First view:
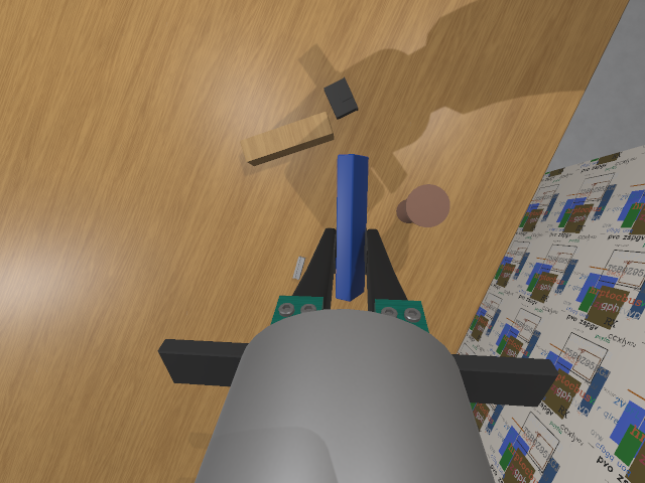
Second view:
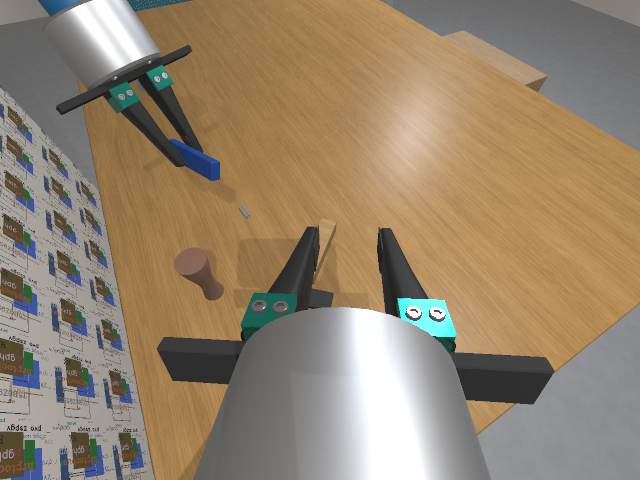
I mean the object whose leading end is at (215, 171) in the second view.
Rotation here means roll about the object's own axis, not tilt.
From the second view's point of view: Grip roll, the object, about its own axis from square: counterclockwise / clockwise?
Clockwise

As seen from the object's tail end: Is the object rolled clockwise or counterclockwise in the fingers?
Counterclockwise

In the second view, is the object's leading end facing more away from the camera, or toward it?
Toward
